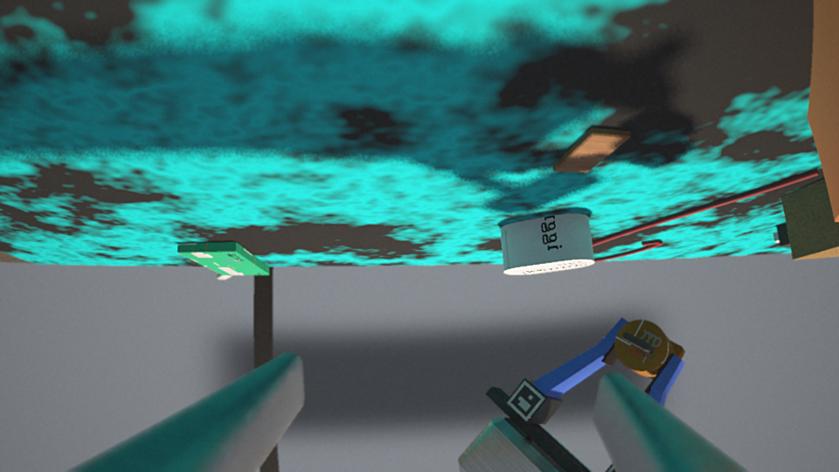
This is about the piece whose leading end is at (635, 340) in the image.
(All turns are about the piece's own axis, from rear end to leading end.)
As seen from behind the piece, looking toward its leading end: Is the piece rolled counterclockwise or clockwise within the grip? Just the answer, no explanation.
clockwise
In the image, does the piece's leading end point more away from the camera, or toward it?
toward
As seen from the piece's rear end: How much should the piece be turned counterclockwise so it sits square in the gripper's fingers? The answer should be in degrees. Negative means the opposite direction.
6.5
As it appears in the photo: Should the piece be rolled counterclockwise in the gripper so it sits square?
no
